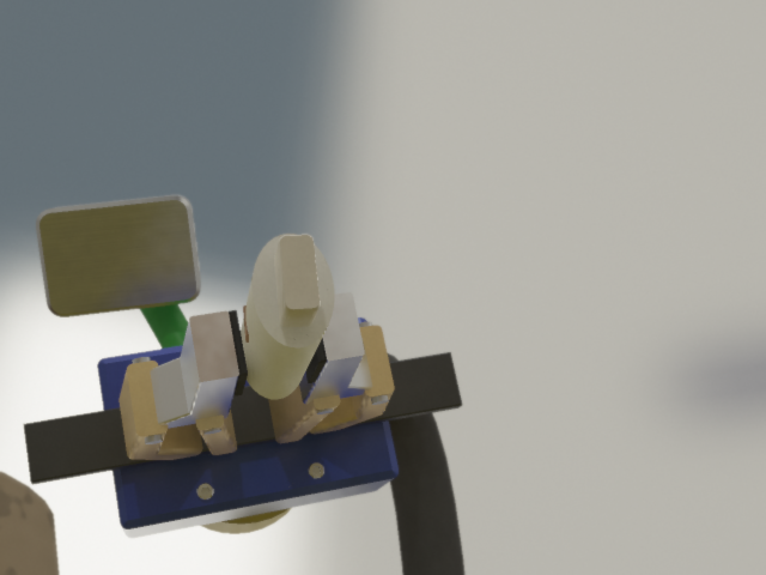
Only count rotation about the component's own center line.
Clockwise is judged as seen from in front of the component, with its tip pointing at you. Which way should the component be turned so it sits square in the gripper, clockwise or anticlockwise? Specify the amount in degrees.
Anticlockwise, 5.1°
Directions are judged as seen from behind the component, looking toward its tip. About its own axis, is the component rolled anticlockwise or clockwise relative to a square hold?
Anticlockwise
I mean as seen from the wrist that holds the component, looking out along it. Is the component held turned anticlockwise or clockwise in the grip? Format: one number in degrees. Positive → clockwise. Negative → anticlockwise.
-5.1
